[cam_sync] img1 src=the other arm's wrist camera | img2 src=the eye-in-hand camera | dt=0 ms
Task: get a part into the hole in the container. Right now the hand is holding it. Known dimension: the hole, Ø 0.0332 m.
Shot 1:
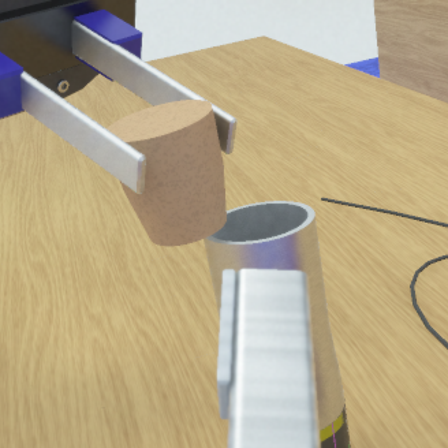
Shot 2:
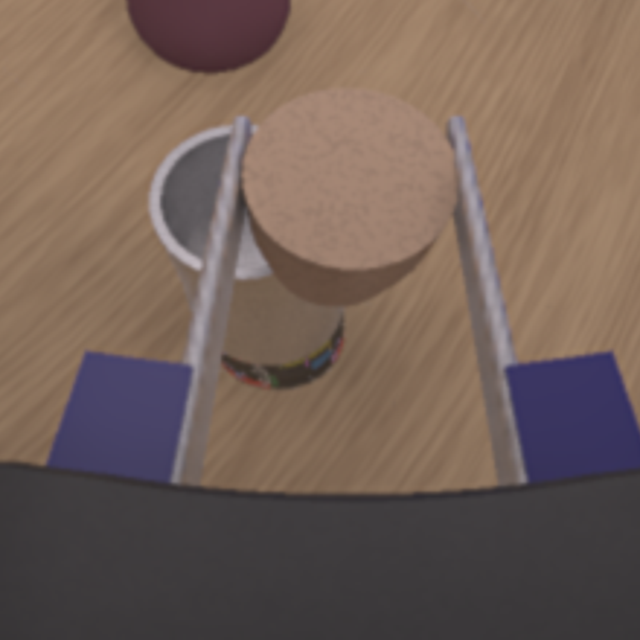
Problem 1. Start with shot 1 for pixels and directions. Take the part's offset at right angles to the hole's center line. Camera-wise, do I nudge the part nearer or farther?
farther

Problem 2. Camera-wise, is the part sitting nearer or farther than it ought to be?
nearer

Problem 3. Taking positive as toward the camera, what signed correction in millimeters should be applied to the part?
-3.0 mm

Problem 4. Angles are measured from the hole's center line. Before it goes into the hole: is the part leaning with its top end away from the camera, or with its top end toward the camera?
toward

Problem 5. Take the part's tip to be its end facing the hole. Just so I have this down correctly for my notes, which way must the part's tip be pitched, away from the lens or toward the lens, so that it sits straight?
Toward

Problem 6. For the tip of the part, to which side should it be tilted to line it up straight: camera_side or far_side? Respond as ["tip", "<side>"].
["tip", "camera_side"]

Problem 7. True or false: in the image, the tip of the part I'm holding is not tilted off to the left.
True

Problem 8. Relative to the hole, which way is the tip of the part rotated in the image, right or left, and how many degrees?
Right, 4 degrees

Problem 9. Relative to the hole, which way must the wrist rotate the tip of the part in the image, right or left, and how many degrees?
Left, 4 degrees

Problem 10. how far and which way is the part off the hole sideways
22.8 mm left
